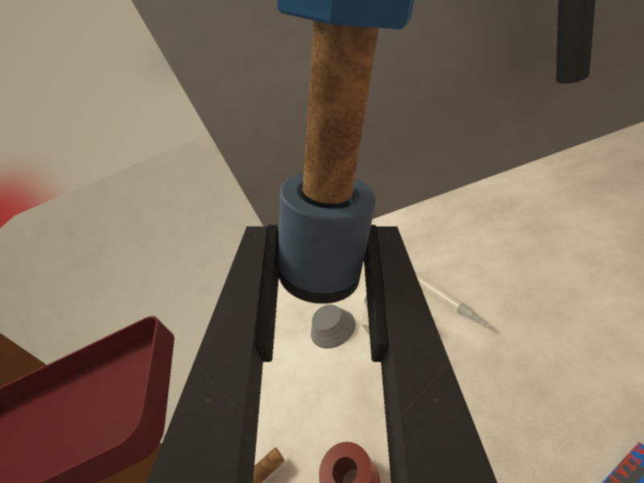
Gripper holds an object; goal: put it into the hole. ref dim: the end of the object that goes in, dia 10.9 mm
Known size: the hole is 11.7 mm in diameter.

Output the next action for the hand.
It's lined up and straight, so push it straight in.
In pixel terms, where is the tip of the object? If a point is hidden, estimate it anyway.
[327, 190]
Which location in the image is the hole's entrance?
[328, 191]
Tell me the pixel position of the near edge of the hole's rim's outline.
[327, 205]
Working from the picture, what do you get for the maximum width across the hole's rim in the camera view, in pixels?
53 px
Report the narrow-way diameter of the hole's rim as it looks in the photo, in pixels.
26 px
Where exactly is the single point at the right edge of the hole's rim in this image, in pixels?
[355, 194]
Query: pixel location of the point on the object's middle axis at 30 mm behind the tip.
[345, 33]
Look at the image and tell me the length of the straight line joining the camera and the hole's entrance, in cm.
8.0 cm
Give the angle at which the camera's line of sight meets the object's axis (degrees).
61 degrees
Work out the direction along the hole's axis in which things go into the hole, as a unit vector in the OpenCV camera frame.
[-0.09, 0.79, 0.61]
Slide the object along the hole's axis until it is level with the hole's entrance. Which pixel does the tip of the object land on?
[327, 192]
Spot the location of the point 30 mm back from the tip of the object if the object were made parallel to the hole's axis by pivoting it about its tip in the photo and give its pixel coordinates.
[345, 33]
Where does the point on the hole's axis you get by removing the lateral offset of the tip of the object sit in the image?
[328, 190]
